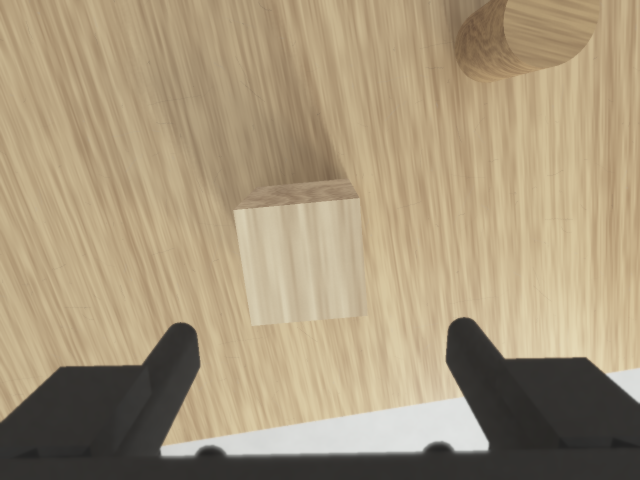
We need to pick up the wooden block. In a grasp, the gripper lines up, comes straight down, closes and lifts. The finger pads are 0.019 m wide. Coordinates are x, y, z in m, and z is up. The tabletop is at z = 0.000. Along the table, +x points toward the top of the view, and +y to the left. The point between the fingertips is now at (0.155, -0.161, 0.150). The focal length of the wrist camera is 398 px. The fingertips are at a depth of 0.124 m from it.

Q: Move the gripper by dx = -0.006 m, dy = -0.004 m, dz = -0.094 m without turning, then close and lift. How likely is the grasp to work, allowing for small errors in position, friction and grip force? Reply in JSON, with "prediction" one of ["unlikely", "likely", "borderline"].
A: {"prediction": "unlikely"}

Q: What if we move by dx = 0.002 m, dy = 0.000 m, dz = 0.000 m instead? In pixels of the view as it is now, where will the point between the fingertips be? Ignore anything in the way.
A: (322, 338)

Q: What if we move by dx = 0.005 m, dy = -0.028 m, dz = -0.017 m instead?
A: (402, 306)

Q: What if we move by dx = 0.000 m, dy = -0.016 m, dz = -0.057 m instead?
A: (358, 277)

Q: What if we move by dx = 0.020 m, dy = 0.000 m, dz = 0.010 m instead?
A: (323, 300)

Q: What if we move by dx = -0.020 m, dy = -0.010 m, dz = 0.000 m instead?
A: (352, 400)

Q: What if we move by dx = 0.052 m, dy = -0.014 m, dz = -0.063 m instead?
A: (353, 158)
